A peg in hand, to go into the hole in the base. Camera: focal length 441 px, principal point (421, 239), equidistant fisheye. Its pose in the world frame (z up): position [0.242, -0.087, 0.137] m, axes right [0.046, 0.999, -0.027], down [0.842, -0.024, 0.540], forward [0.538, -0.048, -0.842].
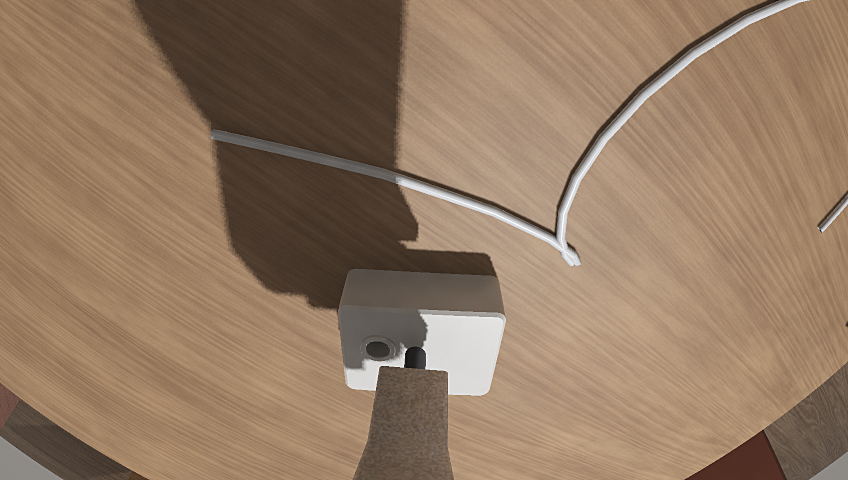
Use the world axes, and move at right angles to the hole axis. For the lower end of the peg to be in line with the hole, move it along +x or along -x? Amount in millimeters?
0 mm
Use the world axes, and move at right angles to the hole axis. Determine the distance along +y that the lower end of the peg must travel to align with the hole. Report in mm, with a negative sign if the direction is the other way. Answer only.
-14
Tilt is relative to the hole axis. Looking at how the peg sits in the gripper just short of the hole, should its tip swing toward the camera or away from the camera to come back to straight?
Its tip should swing 8° toward the camera.
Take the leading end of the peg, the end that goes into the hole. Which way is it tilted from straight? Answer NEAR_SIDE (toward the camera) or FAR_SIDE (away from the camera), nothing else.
FAR_SIDE
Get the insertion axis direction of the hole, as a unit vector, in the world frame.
[0.00, 0.00, -1.00]
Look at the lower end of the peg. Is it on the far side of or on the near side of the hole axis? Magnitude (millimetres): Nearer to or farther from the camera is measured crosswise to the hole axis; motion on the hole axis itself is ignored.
2 mm to the near side
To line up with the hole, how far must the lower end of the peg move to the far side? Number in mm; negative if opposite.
2
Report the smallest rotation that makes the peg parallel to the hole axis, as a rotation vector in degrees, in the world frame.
[1, 8, 0]
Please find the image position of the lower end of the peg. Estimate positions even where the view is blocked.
(415, 353)
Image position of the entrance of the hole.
(377, 350)
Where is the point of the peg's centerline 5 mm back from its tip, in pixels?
(415, 362)
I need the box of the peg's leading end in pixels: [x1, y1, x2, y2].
[406, 346, 424, 360]
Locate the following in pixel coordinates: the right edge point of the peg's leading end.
(424, 354)
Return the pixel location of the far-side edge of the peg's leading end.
(414, 360)
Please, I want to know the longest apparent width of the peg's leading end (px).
18
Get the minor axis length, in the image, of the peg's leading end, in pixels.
14
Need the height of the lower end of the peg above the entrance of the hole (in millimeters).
2
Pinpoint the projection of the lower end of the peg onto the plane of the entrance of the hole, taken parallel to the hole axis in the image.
(415, 350)
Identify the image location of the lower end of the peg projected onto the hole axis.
(377, 353)
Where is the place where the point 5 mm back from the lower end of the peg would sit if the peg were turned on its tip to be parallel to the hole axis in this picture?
(415, 364)
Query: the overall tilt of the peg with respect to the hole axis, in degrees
8
